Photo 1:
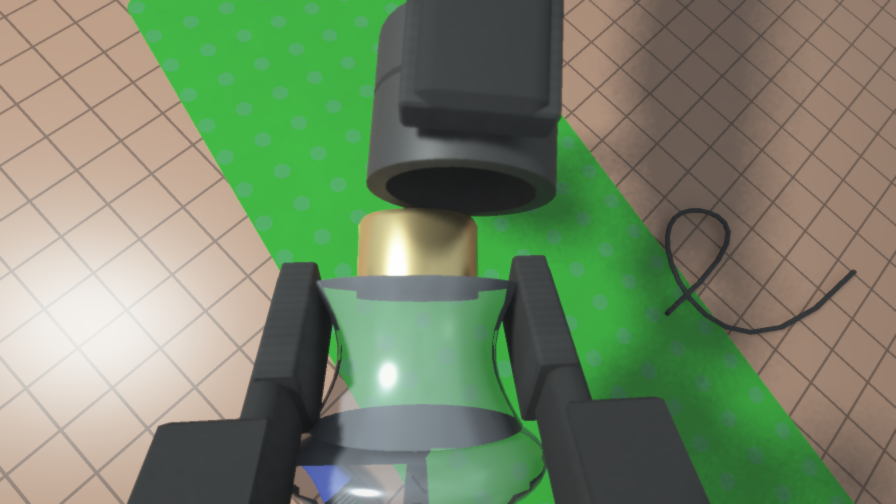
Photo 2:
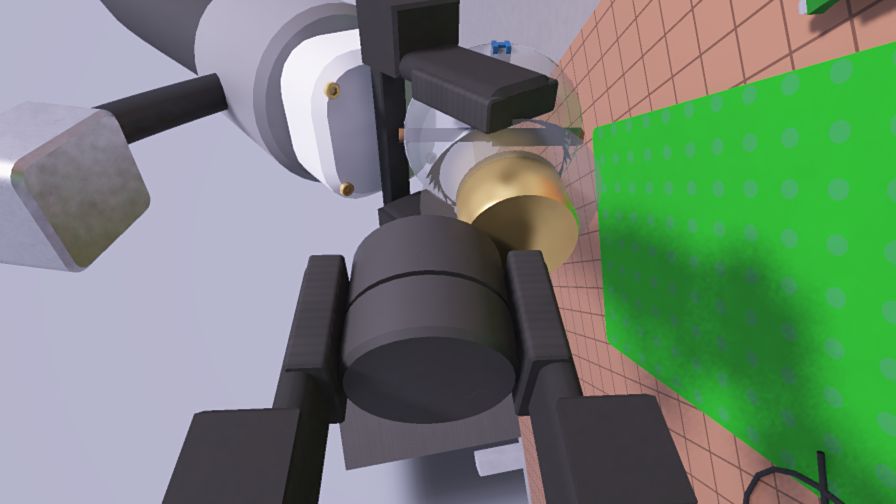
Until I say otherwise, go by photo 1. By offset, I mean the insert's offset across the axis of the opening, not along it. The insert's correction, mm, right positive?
9 mm

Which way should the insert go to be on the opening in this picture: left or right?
right

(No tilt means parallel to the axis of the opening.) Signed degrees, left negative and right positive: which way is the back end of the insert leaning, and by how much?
+3°

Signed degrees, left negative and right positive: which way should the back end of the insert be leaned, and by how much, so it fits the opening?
-3°

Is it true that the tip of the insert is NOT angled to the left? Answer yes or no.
no

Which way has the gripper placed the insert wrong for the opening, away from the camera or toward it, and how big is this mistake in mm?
Away from the camera, 22 mm.

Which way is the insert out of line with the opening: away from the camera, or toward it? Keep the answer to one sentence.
It is out of line away from the camera.

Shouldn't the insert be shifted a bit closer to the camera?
Yes
